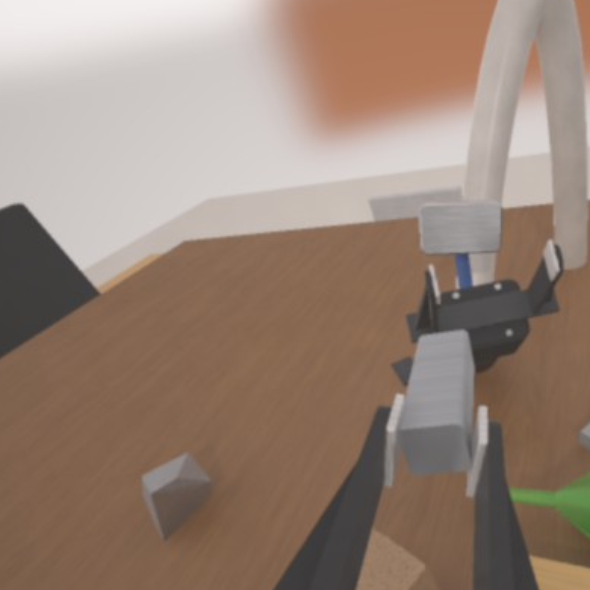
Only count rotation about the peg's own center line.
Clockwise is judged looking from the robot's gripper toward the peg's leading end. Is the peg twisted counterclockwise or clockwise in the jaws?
Counterclockwise
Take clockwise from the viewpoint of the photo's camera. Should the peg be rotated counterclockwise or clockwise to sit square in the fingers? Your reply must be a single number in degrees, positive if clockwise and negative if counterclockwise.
18
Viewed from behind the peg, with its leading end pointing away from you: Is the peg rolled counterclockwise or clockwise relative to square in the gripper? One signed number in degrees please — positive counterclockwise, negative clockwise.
18
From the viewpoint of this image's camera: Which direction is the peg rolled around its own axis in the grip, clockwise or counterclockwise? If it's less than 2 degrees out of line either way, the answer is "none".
Counterclockwise
